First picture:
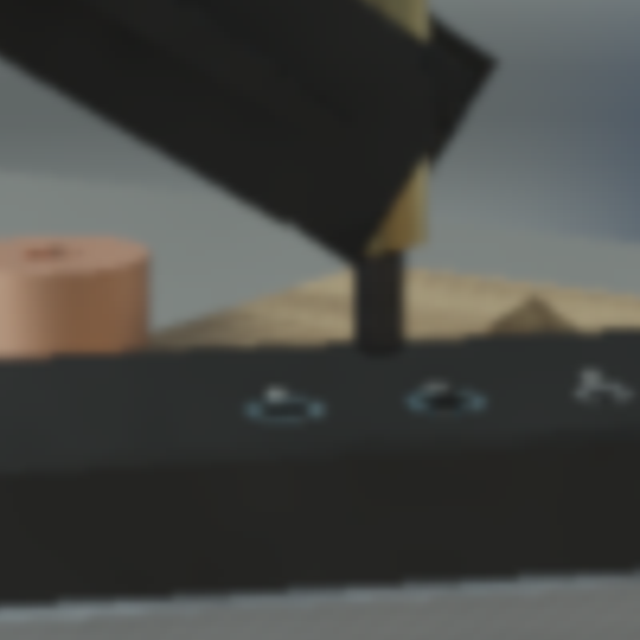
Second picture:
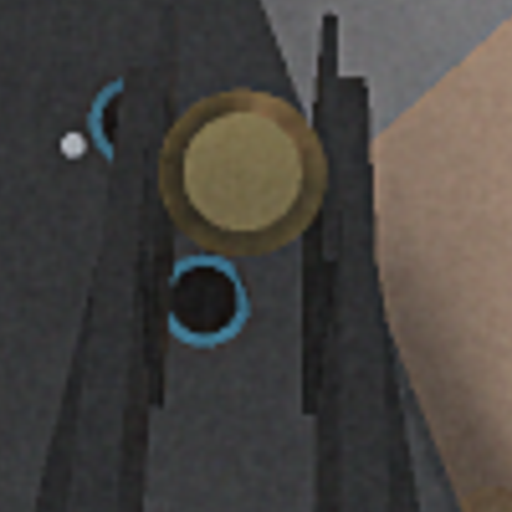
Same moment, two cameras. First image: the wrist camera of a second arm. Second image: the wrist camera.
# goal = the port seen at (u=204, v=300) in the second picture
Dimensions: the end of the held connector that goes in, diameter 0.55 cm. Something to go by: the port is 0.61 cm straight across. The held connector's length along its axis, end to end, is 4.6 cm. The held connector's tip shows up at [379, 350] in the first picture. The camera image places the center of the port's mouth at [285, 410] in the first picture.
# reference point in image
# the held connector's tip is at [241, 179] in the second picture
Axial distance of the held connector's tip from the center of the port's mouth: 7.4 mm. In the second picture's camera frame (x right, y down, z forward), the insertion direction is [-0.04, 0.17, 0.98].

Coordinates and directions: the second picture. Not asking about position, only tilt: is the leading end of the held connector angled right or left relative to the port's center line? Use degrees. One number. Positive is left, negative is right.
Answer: 0
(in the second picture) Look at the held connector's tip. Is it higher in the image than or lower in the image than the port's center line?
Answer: higher
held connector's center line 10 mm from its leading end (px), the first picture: [378, 251]
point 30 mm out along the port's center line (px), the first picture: [282, 116]
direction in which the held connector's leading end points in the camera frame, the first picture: [0.03, 0.94, 0.35]
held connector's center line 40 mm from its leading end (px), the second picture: [242, 173]
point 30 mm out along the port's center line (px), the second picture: [193, 326]
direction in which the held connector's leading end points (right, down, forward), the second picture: [-0.04, 0.16, 0.99]
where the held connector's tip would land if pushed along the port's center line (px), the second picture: [241, 180]
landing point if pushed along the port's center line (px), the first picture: [379, 422]
